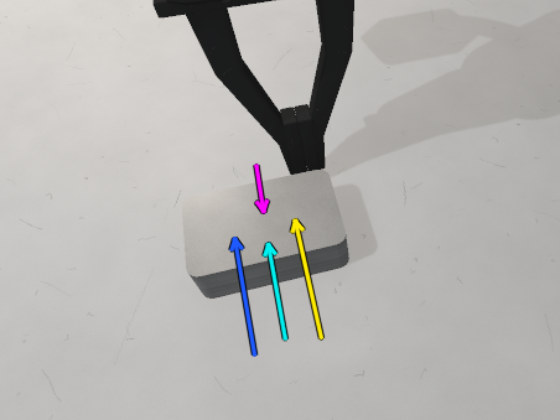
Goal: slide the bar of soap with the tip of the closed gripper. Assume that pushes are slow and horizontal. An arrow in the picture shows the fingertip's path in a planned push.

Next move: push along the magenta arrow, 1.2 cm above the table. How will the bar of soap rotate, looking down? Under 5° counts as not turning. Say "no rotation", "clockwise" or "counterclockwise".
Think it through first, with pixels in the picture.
The push goes from [256, 165] to [263, 211].
In the picture, it goes mostly down.
The center of mass is at [267, 232].
The push's line passes through the center of mass.
Pushing down, through the center of mass, slides it with almost no turn.
Answer: no rotation
